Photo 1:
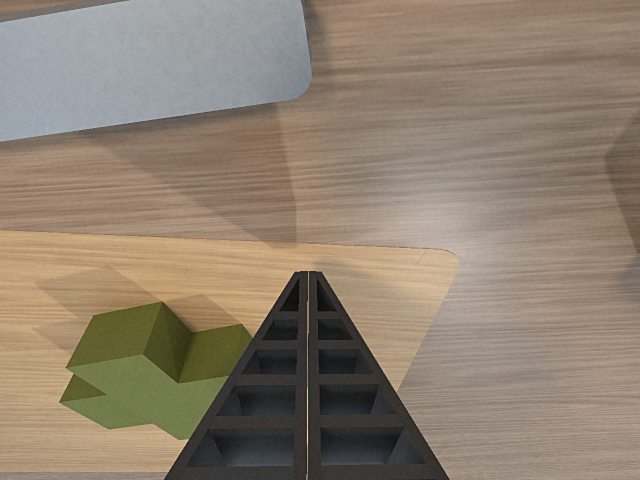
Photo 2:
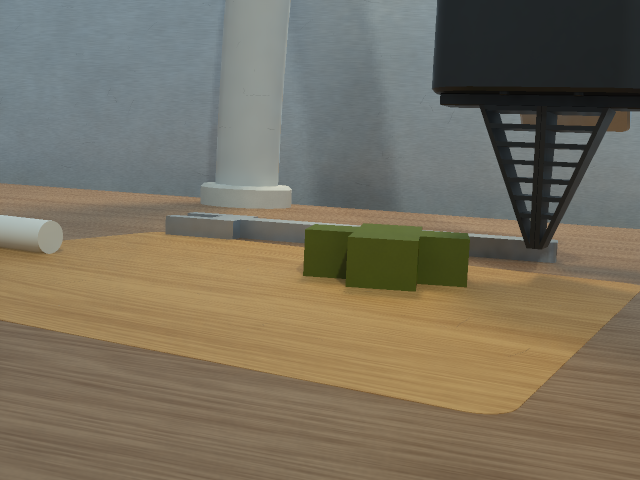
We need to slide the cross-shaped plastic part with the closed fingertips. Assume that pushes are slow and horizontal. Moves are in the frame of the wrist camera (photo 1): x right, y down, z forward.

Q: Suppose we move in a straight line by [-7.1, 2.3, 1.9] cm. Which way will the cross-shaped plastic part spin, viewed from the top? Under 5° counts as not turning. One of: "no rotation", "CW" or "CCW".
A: CCW

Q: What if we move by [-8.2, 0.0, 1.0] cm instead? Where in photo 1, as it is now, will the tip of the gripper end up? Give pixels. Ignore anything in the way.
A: [55, 285]

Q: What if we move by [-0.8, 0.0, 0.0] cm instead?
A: [282, 290]
